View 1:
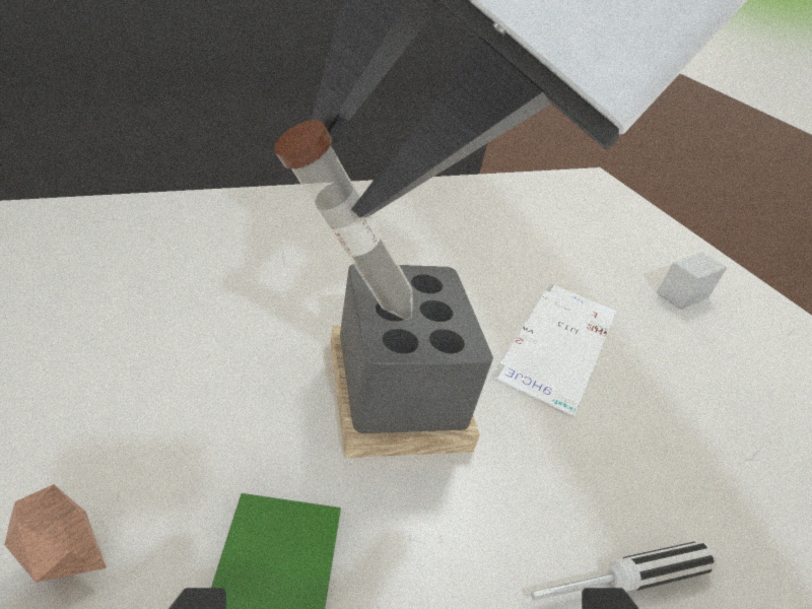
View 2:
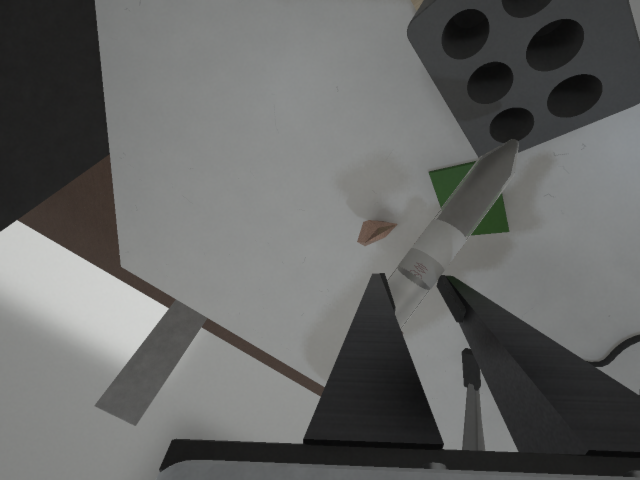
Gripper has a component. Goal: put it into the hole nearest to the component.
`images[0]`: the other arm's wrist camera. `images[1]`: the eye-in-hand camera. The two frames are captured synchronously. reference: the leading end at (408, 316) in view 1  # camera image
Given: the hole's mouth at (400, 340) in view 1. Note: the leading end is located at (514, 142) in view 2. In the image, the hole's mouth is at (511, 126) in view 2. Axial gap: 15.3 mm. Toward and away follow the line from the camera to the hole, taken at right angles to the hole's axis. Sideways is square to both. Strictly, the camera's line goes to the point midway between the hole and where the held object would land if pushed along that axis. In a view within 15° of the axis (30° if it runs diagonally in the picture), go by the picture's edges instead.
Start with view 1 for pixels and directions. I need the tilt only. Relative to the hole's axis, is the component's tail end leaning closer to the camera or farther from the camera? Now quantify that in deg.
16° closer
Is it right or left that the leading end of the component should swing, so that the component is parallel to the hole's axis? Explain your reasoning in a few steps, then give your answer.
Leading end at (408, 316)
50 mm back along its center line: (362, 241)
If it were straight, that would be at (429, 222)
The difference has a component of 60.6 px left
At about 2.46 px/mm, that's 60.6 / 2.46 = 24.6 mm
Its tail end leans asin(24.6 / 50) = 29° that way, so its leading end points right
So: left
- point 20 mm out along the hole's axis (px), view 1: (407, 308)
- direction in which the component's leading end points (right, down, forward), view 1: [0.37, 0.61, 0.70]
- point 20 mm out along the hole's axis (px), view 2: (511, 149)
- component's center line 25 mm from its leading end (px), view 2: (481, 186)
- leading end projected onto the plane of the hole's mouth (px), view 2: (513, 125)
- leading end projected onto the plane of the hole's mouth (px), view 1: (402, 341)
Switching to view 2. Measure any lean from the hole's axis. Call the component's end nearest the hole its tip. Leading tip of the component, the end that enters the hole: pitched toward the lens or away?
Toward the lens
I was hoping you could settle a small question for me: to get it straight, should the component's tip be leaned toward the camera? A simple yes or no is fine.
No
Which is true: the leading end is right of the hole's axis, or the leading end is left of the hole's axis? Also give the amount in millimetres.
1.0 mm right
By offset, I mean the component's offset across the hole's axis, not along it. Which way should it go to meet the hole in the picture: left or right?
Left
